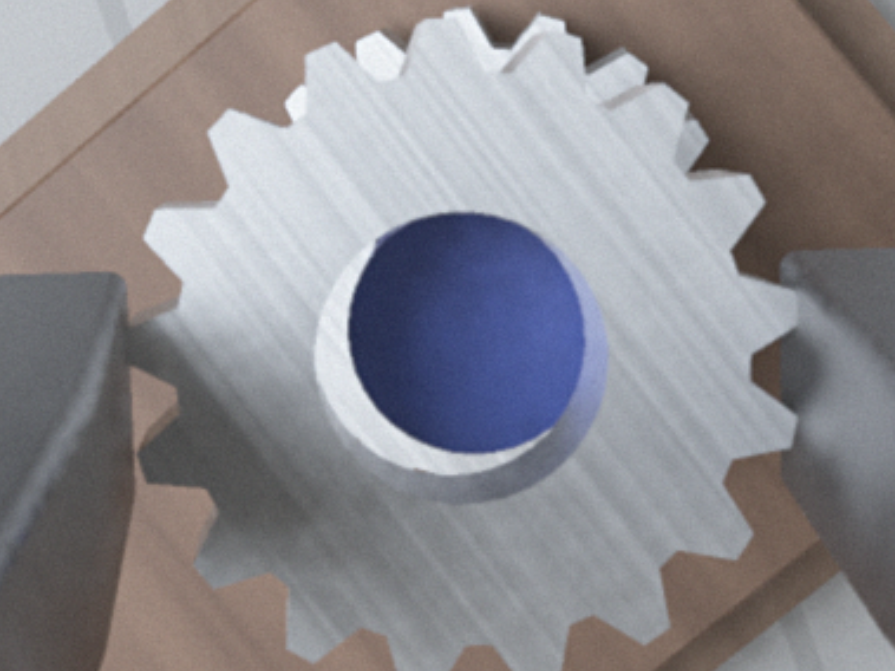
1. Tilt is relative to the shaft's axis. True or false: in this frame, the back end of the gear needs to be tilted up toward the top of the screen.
False

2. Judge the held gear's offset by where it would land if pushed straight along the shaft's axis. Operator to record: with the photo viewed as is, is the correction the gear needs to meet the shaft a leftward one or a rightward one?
Rightward

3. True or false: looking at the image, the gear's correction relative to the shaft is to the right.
True

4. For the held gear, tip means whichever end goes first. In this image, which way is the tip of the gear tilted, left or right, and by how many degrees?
Left, 5 degrees

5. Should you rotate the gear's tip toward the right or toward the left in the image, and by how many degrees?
Toward the right, 5°
